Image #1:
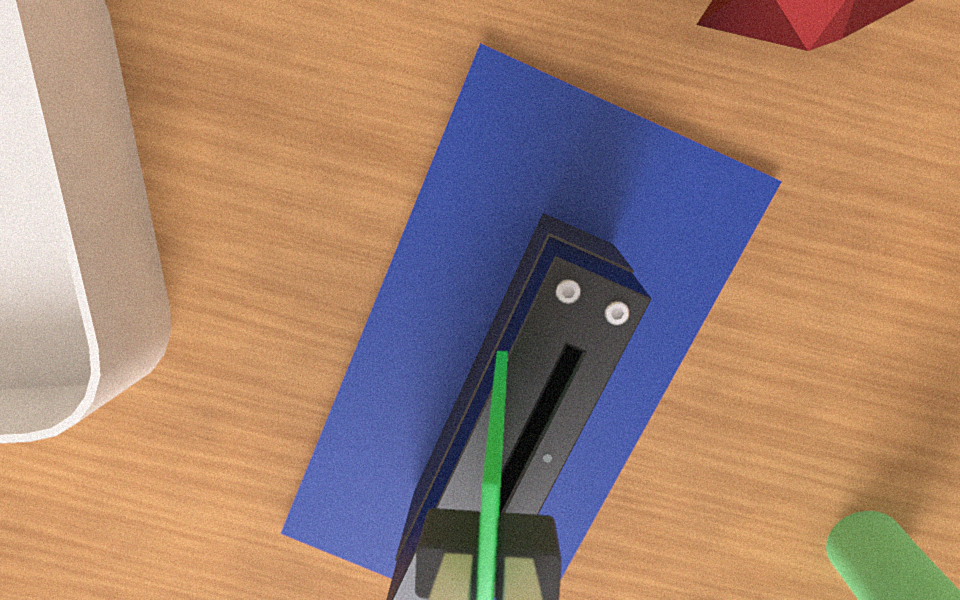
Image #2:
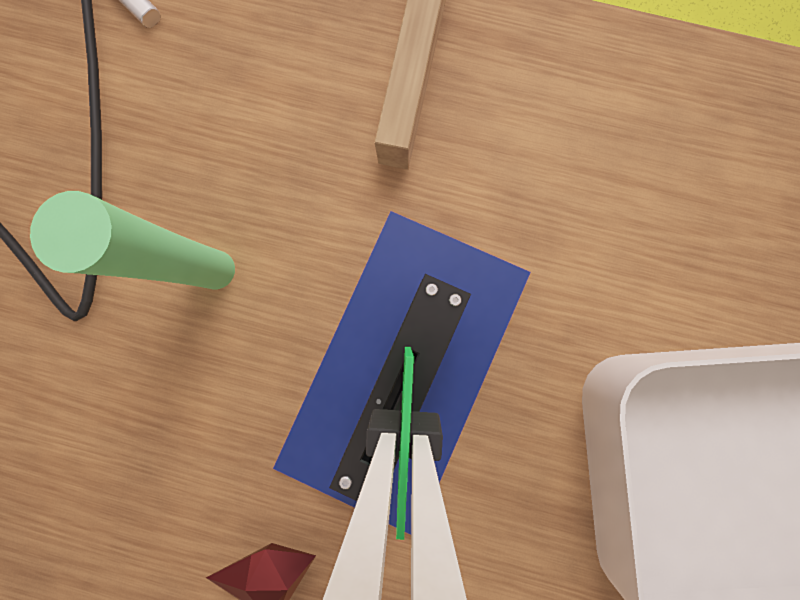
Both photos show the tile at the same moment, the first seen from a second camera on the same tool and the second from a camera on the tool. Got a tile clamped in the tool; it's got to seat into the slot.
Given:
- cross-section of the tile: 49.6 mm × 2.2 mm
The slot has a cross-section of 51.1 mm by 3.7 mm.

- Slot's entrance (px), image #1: (525, 448)
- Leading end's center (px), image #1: (496, 456)
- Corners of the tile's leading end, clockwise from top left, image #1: (497, 350), (507, 351), (496, 552), (486, 552)
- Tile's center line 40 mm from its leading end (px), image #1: (487, 578)
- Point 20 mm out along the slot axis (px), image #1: (526, 496)
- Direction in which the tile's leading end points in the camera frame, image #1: [0.06, -0.28, 0.96]
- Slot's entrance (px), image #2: (389, 406)
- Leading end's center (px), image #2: (404, 405)
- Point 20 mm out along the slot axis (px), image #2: (387, 419)
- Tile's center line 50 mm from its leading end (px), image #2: (404, 444)
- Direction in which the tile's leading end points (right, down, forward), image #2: [0.01, 0.08, 1.00]
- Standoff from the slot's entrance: 2.1 mm
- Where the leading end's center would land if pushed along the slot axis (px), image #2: (404, 404)
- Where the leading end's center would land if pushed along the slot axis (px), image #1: (497, 451)
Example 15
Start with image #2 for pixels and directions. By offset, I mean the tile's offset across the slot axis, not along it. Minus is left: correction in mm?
-6.3 mm
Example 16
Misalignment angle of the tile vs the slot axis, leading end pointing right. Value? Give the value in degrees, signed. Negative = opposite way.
-1
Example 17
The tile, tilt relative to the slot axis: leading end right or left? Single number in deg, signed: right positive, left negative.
-1
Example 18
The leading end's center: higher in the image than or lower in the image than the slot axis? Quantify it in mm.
Higher, 1.0 mm
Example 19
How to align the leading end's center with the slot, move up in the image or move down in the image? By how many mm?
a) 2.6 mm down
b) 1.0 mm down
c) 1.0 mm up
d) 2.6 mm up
b
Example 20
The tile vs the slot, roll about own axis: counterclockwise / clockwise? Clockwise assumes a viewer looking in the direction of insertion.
Counterclockwise
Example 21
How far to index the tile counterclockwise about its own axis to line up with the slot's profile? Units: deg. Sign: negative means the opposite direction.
-21
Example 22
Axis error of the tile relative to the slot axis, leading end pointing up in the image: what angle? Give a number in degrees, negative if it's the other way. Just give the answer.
-1
